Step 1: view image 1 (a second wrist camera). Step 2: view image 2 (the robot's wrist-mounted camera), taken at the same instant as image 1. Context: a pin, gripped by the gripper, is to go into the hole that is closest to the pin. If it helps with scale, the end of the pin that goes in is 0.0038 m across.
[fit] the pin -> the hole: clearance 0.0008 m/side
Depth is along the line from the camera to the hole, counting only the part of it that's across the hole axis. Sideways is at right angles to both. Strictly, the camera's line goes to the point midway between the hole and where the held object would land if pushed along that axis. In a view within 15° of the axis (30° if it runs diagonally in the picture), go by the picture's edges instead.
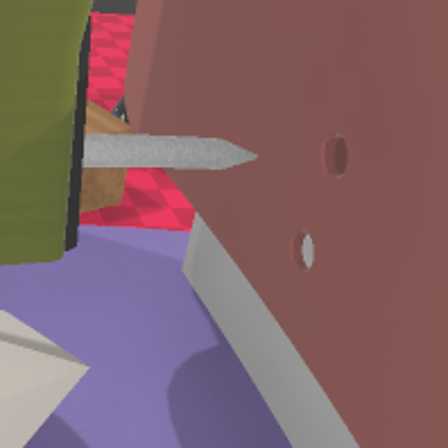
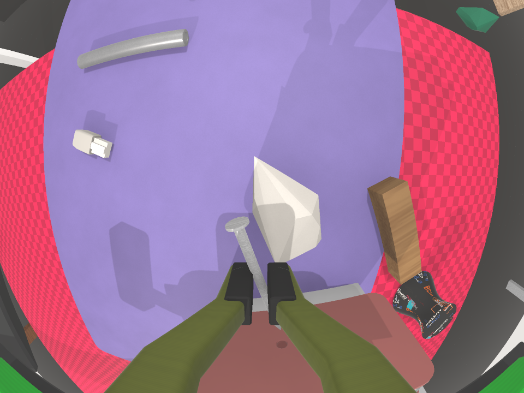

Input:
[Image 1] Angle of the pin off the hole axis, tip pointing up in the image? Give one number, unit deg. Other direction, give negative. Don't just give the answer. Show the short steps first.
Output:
Tip at [255, 156]
20 mm back along its center line: [117, 150]
If it were straight, that would be at [100, 154]
The difference has a component of 3.2 px up in the image
At about 8.51 px/mm, that's 3.2 / 8.51 = 0.4 mm
Its back end leans asin(0.4 / 20) = 1° that way, so its tip points down in the image
So: -1
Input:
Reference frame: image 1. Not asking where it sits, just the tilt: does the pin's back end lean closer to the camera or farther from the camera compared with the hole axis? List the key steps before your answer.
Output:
If it were straight, the pin would be seen about 61° from end-on
It's seen about 49° from end-on
Its back end leans 61 - 49 = 12° closer to the camera, so its tip points farther from the camera
So: Closer
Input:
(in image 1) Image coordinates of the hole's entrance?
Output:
[333, 155]
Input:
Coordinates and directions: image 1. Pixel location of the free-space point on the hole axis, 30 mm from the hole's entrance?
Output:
[109, 147]
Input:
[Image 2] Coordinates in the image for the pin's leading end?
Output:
[280, 329]
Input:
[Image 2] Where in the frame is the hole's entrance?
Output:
[281, 343]
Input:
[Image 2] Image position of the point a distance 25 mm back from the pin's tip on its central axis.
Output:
[266, 296]
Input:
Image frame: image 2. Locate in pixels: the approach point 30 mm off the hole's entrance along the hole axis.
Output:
[277, 302]
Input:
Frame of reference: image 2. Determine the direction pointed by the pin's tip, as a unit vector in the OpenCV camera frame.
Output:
[0.29, 0.90, 0.33]
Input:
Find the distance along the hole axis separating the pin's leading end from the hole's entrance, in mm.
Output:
11.0
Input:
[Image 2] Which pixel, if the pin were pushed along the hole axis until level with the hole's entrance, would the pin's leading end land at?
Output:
[281, 342]
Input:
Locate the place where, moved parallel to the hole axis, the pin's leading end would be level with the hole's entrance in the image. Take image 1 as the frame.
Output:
[331, 161]
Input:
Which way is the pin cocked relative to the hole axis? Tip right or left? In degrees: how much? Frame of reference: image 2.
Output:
10 degrees right
